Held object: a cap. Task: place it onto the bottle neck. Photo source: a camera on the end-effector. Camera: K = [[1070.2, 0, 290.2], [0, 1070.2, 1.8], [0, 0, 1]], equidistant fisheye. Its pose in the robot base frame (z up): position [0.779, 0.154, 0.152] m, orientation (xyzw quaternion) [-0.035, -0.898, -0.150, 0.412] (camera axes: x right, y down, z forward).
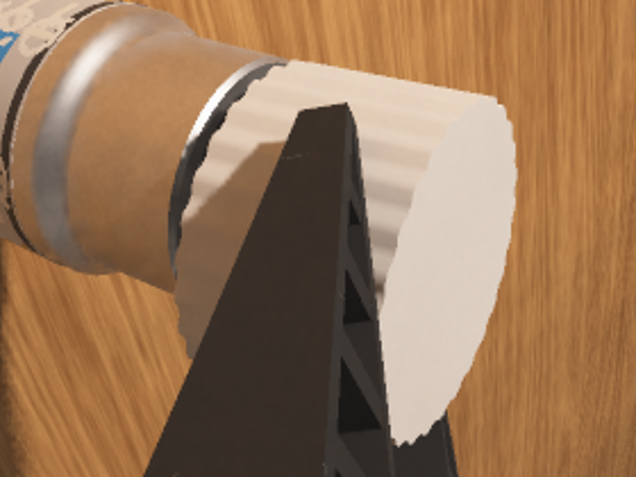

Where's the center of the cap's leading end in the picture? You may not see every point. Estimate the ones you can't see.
x=273, y=225
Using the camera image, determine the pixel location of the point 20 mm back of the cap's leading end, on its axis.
x=425, y=266
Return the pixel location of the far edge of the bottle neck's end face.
x=309, y=205
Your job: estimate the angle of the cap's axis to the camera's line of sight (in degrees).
62°
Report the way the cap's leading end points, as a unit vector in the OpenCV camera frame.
[-0.86, -0.14, 0.49]
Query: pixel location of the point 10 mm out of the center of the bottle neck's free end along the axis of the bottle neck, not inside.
x=323, y=208
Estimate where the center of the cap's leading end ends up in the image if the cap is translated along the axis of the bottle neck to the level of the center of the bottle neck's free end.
x=237, y=212
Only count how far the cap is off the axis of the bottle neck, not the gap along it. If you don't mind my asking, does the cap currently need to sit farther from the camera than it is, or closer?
farther
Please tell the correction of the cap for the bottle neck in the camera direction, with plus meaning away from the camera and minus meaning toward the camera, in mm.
+2 mm
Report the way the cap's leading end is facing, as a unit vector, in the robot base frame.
[0.18, 0.06, -0.98]
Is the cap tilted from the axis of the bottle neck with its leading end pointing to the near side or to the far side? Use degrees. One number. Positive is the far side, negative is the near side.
-1
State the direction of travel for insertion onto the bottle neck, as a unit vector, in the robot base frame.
[0.14, 0.04, -0.99]
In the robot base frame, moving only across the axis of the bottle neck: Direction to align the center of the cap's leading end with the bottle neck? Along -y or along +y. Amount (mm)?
-y, 2 mm
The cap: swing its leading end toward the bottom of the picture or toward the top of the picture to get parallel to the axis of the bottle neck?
Up
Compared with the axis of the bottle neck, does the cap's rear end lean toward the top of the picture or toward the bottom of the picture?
Up
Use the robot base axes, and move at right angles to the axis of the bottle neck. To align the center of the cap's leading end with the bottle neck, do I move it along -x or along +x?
-x
